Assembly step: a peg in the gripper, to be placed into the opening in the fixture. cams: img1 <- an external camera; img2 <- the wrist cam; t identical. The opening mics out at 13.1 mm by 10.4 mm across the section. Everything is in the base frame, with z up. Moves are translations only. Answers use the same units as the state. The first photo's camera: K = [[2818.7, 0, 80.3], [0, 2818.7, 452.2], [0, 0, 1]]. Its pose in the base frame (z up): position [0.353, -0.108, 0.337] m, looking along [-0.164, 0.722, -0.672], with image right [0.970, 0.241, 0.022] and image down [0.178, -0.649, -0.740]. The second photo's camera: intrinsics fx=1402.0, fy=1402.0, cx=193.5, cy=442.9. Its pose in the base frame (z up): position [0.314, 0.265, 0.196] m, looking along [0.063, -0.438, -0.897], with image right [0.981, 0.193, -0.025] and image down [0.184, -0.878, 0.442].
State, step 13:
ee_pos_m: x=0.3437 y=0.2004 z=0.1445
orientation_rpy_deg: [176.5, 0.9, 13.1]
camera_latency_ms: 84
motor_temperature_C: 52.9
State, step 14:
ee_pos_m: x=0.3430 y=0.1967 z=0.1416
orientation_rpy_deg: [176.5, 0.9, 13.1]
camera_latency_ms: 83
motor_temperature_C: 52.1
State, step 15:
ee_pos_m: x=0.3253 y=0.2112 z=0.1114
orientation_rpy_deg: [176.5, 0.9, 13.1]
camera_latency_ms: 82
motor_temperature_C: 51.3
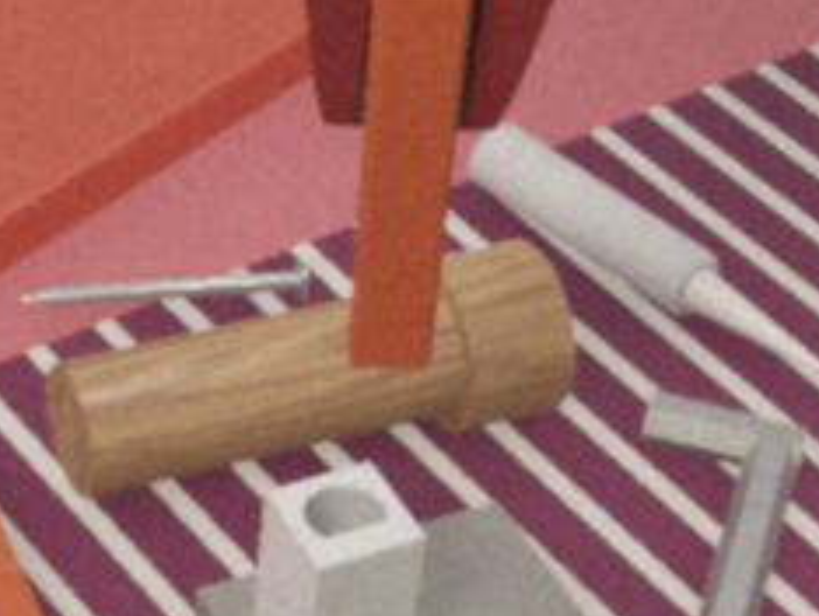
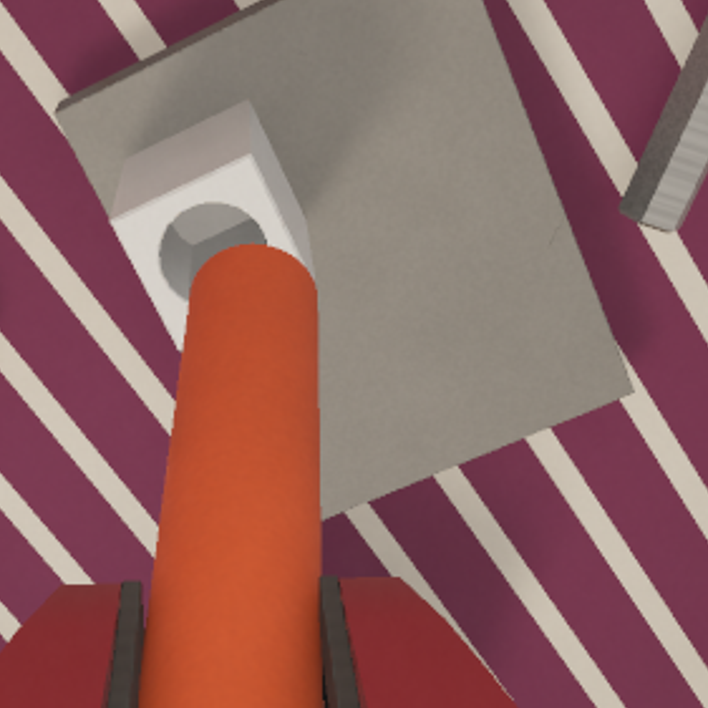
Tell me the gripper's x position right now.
0.3253
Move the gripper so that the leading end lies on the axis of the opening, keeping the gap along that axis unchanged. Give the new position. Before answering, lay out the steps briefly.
Now at x=0.3253 y=0.2112 z=0.1114
Move by x=-0.0032 y=-0.0061 z=0.0000
x: 0.3253 - 0.0032 = 0.3221
y: 0.2112 - 0.0061 = 0.2051
z: 0.1114 + 0.0000 = 0.1114
So: x=0.3221 y=0.2051 z=0.1114
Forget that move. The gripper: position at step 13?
x=0.3437 y=0.2004 z=0.1445
